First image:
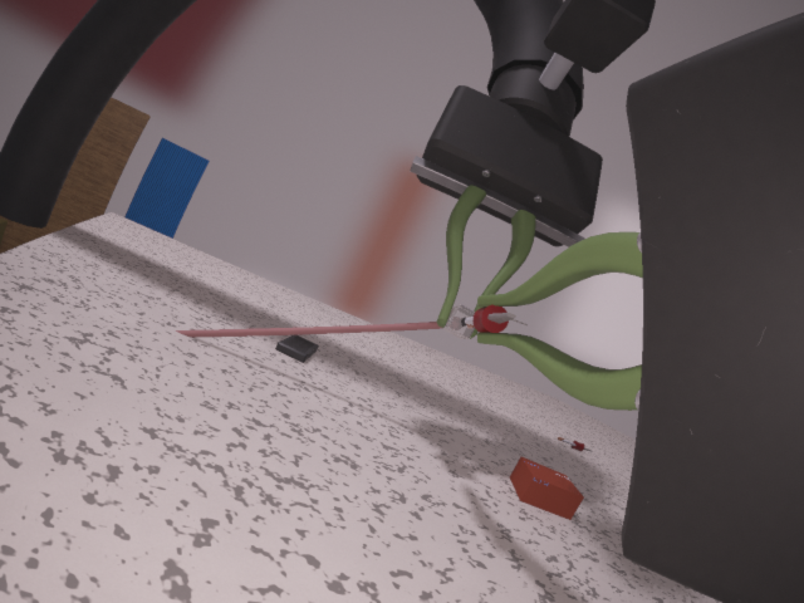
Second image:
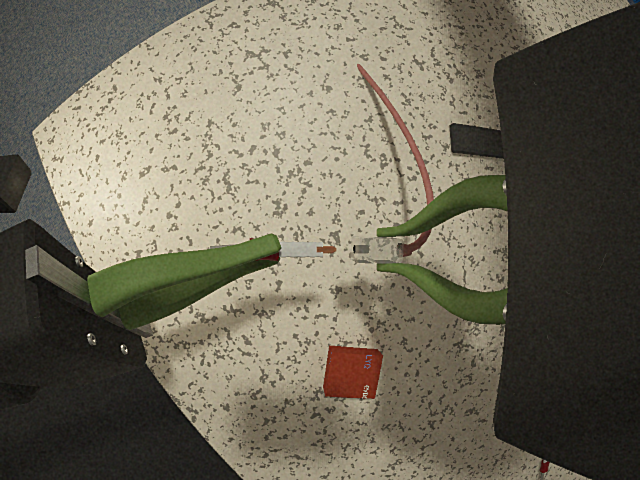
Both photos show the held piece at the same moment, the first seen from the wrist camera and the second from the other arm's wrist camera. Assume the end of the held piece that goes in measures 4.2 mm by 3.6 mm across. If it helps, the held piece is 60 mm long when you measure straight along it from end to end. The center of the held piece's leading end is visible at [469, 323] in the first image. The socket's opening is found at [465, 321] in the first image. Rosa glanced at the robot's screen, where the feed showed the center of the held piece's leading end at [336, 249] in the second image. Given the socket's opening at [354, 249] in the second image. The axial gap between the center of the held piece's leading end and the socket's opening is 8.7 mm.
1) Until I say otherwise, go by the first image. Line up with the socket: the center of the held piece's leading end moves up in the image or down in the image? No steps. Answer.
Up

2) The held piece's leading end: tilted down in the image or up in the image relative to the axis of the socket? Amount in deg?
0.4° down

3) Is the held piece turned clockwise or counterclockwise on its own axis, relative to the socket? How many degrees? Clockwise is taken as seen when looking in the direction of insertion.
Hard to tell from this view: somewhere between 1.0° clockwise and 34.0° counterclockwise. I'd look again from closer, or from another side.

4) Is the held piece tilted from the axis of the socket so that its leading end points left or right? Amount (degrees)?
1.4° left
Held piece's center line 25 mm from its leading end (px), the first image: [483, 320]
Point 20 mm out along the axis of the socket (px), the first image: [474, 319]
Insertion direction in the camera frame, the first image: [-0.06, 0.06, 1.00]
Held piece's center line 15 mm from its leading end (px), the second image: [305, 249]
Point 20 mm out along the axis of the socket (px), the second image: [313, 248]
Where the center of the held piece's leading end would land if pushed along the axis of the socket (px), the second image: [353, 250]
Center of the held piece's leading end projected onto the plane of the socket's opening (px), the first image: [465, 324]
